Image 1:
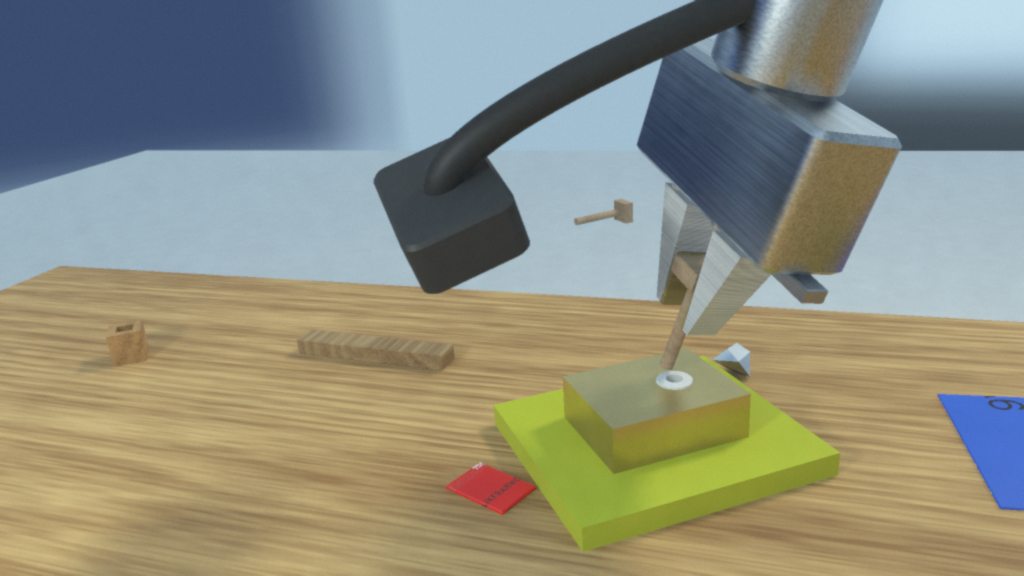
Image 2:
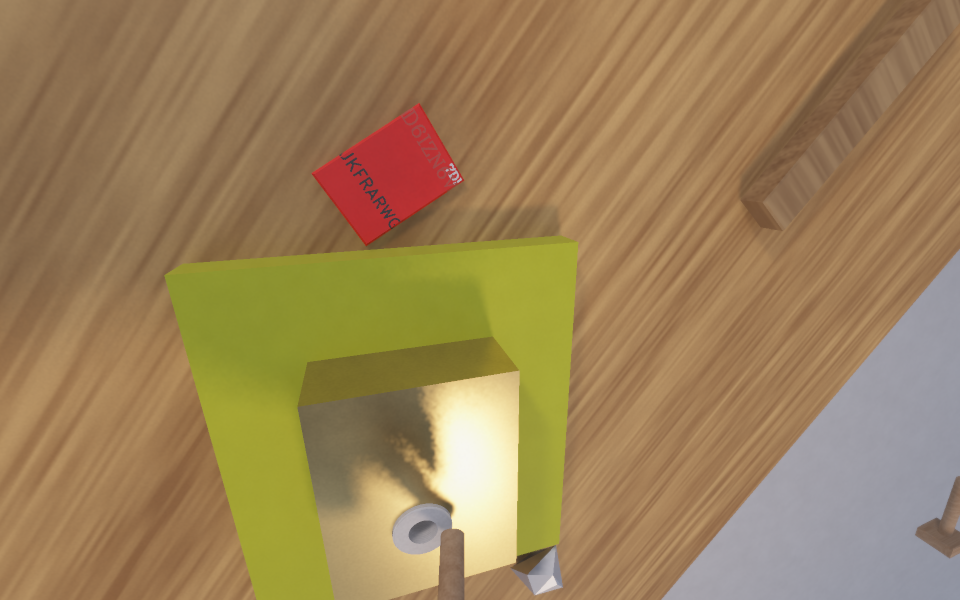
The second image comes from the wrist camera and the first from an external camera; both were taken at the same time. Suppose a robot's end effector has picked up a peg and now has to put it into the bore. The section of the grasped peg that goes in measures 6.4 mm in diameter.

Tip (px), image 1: (666, 365)
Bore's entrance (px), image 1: (674, 378)
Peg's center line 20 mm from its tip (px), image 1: (679, 330)
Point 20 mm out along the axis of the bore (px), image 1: (674, 338)
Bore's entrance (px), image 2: (423, 532)
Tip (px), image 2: (452, 535)
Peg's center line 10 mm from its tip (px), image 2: (451, 575)
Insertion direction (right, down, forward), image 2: [-0.28, -0.32, 0.91]
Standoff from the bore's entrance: 3.2 mm
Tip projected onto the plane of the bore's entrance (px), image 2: (450, 525)
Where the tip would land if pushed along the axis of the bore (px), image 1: (666, 371)
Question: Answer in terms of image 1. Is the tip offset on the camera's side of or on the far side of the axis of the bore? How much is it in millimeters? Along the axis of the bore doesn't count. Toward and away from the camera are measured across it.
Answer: Far side, 6.5 mm
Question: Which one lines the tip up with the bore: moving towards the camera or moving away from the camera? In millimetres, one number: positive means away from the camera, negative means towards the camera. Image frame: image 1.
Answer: -6.5
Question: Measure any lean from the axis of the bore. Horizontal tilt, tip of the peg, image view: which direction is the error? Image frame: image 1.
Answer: Left
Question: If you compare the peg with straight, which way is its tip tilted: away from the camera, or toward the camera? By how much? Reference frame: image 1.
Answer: Away from the camera, 7 degrees
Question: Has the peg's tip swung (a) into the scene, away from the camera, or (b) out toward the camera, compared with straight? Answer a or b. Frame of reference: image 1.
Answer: a
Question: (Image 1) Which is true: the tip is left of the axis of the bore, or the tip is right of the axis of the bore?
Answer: Left
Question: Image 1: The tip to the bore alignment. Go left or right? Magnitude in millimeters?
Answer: Right, 3.7 mm
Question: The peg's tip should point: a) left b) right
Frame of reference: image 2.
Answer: a
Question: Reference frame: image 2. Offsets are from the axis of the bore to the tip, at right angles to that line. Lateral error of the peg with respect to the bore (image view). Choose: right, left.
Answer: Right
